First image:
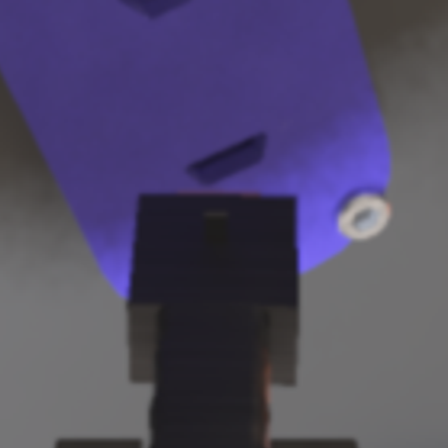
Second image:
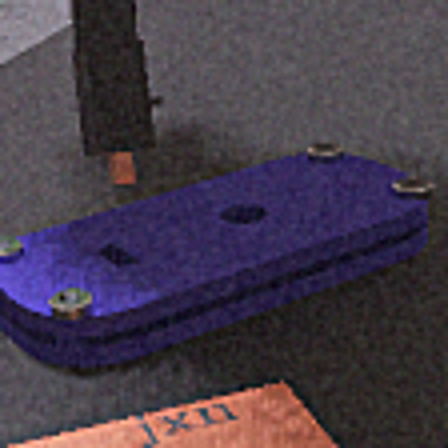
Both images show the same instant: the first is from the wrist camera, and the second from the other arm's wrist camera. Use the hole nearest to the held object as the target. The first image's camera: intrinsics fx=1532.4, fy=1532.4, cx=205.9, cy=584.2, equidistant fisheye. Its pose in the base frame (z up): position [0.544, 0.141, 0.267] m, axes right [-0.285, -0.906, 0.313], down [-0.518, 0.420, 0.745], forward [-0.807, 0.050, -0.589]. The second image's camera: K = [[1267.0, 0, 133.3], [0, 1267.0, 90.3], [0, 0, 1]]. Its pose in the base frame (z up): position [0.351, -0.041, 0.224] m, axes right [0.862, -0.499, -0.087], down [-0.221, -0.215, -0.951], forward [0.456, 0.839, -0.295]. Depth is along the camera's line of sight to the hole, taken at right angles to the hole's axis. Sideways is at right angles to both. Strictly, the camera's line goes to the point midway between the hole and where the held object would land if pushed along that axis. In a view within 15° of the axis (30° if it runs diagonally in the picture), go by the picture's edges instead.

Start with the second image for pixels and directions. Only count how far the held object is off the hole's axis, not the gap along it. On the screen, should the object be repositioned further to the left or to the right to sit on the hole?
It should be repositioned further to the left.
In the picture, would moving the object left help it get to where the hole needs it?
Yes
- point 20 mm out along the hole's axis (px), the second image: x=105, y=139
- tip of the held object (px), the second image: x=122, y=183
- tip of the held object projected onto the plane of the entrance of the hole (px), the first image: x=187, y=148
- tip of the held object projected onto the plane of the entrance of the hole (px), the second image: x=127, y=241
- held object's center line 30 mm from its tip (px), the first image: x=210, y=401
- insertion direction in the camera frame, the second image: [0.09, 0.95, 0.30]
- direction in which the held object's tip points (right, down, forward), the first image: [0.03, -0.76, 0.65]
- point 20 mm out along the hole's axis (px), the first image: x=294, y=273
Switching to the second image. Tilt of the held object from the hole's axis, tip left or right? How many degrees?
right, 1°
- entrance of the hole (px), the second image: x=116, y=255
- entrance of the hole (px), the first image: x=229, y=161
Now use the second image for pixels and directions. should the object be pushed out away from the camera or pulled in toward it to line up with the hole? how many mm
pulled in toward the camera, 5 mm
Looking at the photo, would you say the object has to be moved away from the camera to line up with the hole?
No
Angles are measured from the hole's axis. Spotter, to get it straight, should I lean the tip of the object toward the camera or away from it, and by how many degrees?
Away from the camera, 20°
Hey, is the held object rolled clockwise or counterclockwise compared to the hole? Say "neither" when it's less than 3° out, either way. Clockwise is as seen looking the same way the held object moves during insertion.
clockwise
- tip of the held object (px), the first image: x=218, y=203
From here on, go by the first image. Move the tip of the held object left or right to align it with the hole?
right
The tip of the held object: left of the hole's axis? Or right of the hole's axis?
left
